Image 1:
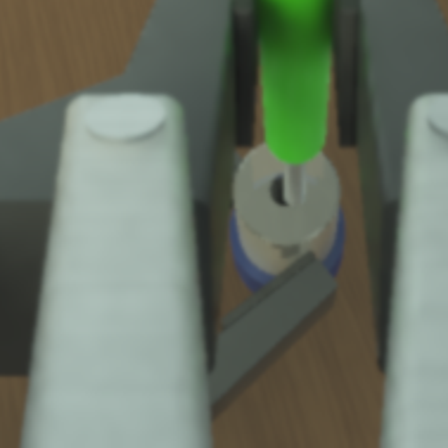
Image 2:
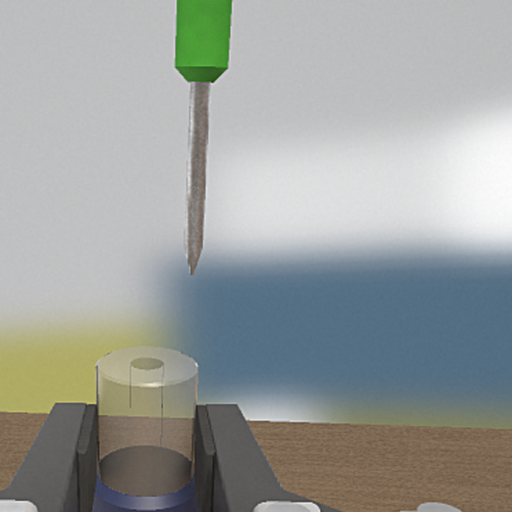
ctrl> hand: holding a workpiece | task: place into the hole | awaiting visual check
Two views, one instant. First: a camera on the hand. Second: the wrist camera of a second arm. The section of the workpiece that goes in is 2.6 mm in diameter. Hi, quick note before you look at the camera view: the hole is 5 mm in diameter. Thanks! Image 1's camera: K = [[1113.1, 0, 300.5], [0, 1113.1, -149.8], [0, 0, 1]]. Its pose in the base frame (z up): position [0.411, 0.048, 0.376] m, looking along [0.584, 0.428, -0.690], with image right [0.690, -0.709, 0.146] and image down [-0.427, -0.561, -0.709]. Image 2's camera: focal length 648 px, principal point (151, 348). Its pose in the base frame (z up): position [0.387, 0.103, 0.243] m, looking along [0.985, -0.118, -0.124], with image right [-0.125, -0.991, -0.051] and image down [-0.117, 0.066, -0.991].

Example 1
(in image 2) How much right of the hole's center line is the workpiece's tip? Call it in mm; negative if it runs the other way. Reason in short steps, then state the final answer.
Tip at (192, 274), hole at (146, 363)
Gap along the axis ≈ 14.6 mm
Pushed straight in, it lands at (188, 372)
Its miss has a component of 41.7 px right
Scale that way ≈ 6.68 px/mm
Offset = 41.7 / 6.68 = 6.2 mm
=> 6.2
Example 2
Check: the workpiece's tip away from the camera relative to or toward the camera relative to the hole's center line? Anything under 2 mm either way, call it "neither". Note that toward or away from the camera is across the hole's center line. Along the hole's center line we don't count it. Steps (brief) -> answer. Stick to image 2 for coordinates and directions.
Image 2: tip at (192, 274), hole at (146, 363)
Image 1: tip at (294, 205), hole at (286, 189)
Let g be the gap along the axis, d the offset away from image 2's camera, and s the offset to the right in image 2
s ≈ 6.2 mm
In image 2 it looks 12.4 mm out along the axis: 0.93 g + 0.37 d - 0.01 s = 12.4
In image 1 it looks 1.1 mm across the axis (right is positive): 0.83 d + 0.56 s = 1.1
Solving: g = 14.5 mm, d = -2.9 mm
=> Toward
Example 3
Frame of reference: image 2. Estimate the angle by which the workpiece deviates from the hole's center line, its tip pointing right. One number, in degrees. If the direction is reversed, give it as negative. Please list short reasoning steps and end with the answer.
Tip at (192, 274)
30 mm back along its center line: (202, 37)
If it were straight, that would be at (201, 37)
The difference has a component of 1.7 px right
At about 8.11 px/mm, that's 1.7 / 8.11 = 0.2 mm
Its back end leans asin(0.2 / 30) = 0° that way
=> 0
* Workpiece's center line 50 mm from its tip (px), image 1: (295, 47)
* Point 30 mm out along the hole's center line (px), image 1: (284, 112)
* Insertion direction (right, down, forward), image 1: [0.00, 0.57, 0.82]
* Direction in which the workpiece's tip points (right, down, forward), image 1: [-0.01, 0.56, 0.83]
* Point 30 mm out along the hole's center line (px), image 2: (149, 157)
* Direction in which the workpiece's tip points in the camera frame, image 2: [-0.02, 0.94, 0.35]
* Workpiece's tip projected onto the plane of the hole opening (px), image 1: (295, 236)
